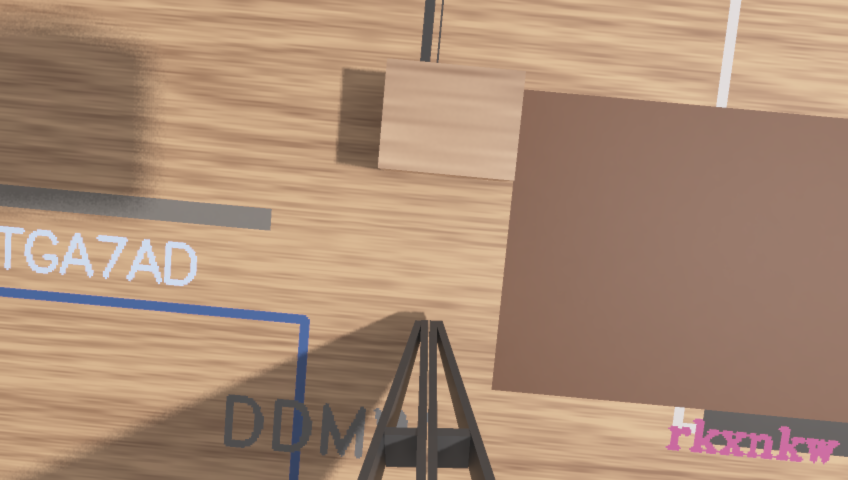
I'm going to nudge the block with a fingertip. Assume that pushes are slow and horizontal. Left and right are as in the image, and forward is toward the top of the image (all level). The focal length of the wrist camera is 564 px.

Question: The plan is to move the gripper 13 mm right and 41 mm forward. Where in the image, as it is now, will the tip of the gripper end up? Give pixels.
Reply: (489, 132)

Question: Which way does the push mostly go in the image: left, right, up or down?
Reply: up

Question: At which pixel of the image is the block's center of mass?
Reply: (449, 125)

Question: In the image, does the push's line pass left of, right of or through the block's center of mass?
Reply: Right of it

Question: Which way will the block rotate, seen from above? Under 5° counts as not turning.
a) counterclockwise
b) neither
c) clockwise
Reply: a
